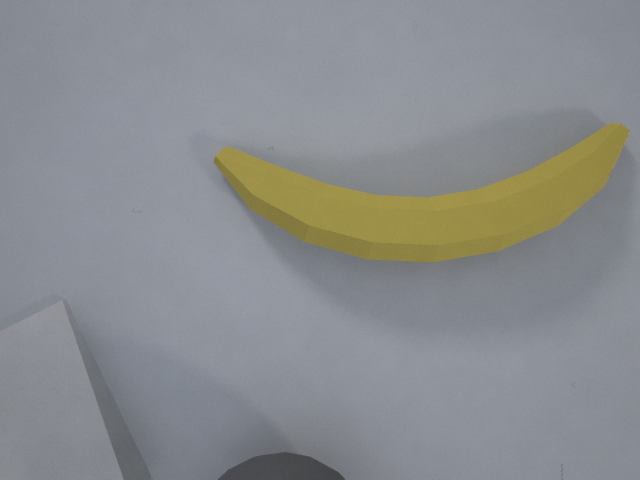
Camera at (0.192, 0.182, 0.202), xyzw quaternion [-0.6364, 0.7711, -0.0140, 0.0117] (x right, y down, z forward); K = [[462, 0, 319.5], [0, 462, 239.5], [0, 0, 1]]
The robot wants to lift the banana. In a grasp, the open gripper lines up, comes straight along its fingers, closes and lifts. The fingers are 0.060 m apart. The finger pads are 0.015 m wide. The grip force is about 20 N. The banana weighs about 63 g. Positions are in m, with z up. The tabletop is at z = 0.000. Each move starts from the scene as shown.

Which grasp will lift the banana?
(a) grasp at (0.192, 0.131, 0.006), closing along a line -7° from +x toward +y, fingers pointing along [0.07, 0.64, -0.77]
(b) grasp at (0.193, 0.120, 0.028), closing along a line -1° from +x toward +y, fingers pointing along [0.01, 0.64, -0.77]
(a)

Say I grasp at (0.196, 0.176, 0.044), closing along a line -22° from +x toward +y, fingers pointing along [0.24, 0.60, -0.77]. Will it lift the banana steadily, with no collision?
No

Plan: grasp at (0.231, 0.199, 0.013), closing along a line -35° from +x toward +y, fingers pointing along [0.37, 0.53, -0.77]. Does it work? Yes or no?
Yes

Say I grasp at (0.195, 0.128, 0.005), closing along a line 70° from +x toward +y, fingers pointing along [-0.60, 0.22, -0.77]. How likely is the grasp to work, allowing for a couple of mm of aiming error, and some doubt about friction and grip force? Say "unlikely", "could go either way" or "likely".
unlikely

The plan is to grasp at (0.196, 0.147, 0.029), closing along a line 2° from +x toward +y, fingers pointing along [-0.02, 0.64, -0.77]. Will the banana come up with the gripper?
No.

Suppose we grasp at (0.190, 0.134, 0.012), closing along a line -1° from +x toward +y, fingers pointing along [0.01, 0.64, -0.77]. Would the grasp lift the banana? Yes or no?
Yes

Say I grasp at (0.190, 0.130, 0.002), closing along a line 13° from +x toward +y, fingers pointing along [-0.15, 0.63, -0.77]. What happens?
A finger hits the table on the way in.

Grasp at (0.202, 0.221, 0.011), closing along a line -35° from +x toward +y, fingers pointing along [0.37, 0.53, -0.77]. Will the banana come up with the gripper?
No.
